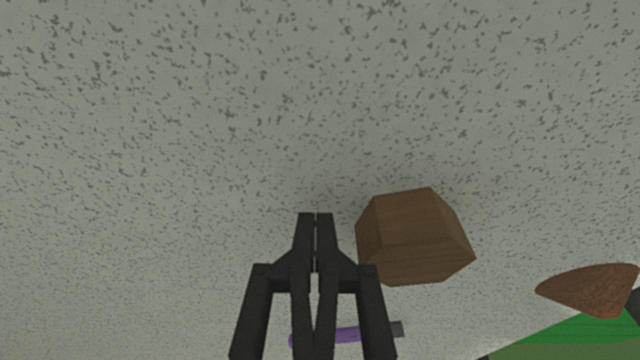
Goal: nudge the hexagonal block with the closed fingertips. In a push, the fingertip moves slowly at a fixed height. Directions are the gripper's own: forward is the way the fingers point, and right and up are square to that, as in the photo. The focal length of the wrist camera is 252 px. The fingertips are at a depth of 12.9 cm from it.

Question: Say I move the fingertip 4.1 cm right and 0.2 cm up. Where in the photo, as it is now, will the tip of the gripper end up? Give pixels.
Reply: (396, 219)

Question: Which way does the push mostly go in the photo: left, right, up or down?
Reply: right

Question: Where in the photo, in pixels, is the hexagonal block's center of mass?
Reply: (408, 240)

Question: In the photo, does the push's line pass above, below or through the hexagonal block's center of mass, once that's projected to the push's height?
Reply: Above it

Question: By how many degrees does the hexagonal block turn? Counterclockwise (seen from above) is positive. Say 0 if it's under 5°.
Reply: -22

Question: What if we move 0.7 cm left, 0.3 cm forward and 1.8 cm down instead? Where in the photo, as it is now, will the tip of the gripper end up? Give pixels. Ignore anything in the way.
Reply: (303, 235)

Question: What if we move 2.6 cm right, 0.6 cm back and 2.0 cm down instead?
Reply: (361, 250)

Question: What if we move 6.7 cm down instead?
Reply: (314, 276)

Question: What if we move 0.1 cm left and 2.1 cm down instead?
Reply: (313, 242)

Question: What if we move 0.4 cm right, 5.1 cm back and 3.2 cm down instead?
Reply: (321, 352)

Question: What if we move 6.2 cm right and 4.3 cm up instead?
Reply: (472, 160)
